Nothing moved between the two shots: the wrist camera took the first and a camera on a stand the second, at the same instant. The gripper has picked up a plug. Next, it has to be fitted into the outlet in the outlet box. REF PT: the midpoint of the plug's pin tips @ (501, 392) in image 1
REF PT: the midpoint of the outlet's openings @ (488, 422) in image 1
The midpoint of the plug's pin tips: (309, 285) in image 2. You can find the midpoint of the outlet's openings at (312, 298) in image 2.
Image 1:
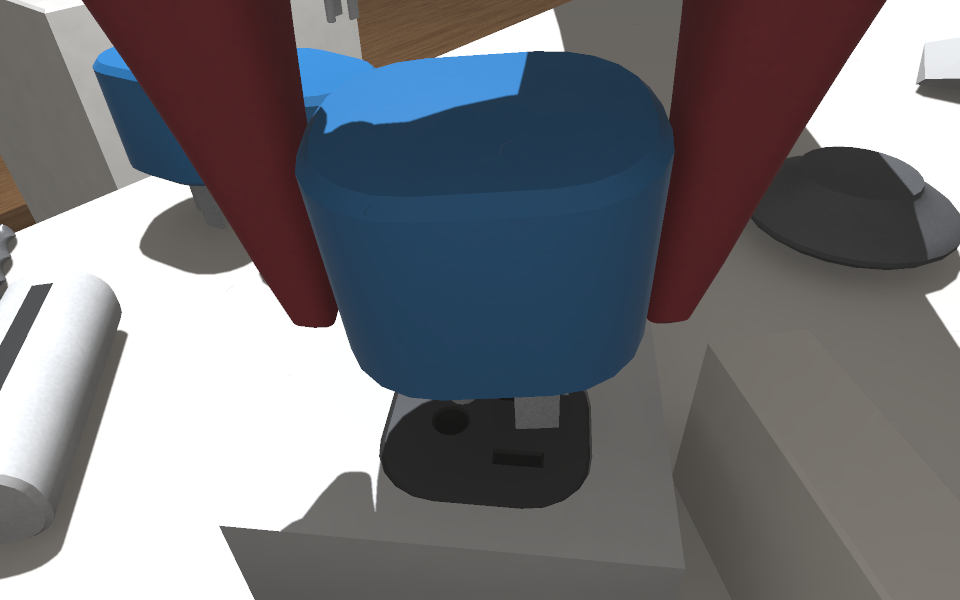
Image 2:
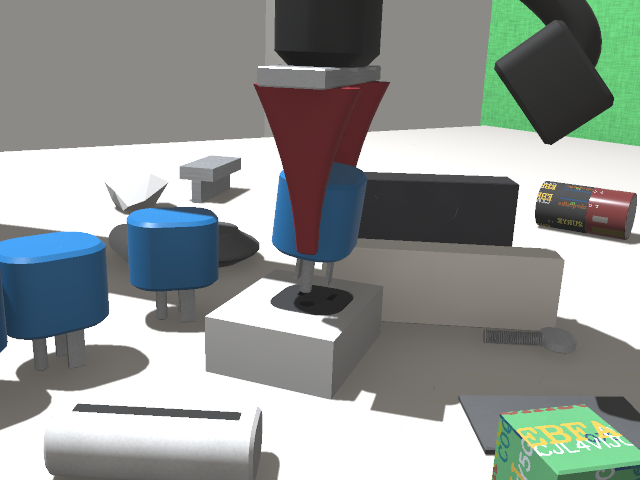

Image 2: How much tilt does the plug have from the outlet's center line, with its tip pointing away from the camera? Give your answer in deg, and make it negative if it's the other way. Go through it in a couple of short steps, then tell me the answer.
If it were straight, the plug would be seen about 70° from end-on
It's seen about 66° from end-on
Its top leans 70 - 66 = 4° closer to the camera, so its tip points farther from the camera
Answer: 4
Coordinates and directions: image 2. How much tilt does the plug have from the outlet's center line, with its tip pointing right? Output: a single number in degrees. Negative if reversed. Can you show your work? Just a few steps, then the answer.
Tip at (309, 285)
10 mm back along its center line: (312, 262)
If it were straight, that would be at (309, 262)
The difference has a component of 2.5 px right
At about 2.51 px/mm, that's 2.5 / 2.51 = 1.0 mm
Its top leans asin(1.0 / 10) = 6° that way, so its tip points left
Answer: -6
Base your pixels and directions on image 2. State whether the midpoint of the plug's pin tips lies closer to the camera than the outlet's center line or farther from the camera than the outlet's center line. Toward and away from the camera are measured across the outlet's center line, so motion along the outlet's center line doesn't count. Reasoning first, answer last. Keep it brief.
Image 2: tip at (309, 285), outlet at (312, 298)
Image 1: tip at (501, 392), outlet at (488, 422)
Let g be the gap along the axis, d the offset away from image 2's camera, and s the offset to the right in image 2
s ≈ -1.6 mm
In image 2 it looks 5.2 mm out along the axis: 0.93 g + 0.36 d = 5.2
In image 1 it looks 2.1 mm across the axis (right is positive): 0.97 d + 0.25 s = 2.1
Solving: g = 4.6 mm, d = 2.6 mm
Answer: Farther
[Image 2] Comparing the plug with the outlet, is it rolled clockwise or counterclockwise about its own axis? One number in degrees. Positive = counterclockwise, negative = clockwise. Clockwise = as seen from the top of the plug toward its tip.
6
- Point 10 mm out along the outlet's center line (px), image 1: (487, 377)
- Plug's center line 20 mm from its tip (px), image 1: (494, 301)
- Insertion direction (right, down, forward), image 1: [0.02, 0.78, 0.63]
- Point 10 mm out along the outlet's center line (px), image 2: (313, 275)
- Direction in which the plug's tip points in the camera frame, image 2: [-0.13, 0.93, 0.34]
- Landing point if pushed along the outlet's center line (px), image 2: (308, 296)
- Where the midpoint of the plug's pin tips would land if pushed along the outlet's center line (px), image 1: (501, 411)
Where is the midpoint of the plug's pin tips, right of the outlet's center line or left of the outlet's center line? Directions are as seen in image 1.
Right
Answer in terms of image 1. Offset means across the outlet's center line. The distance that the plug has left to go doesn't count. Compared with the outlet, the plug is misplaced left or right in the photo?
Right
